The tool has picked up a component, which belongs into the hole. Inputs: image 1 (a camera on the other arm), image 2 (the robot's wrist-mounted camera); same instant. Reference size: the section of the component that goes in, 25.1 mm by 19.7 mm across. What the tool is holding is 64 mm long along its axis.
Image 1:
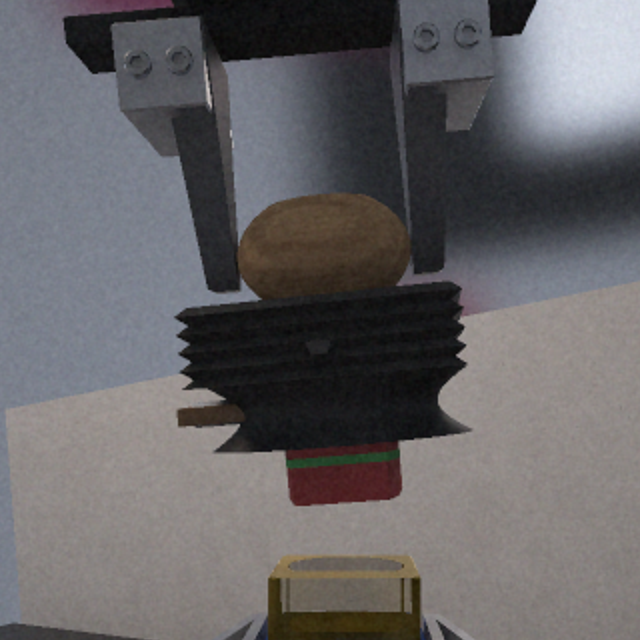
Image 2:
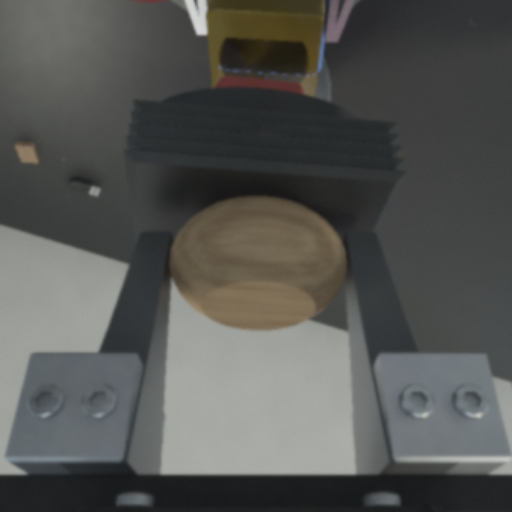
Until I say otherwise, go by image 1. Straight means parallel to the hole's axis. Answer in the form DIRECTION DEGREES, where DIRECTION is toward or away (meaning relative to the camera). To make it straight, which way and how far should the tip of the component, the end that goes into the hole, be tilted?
toward 4.5

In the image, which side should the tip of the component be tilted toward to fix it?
Left
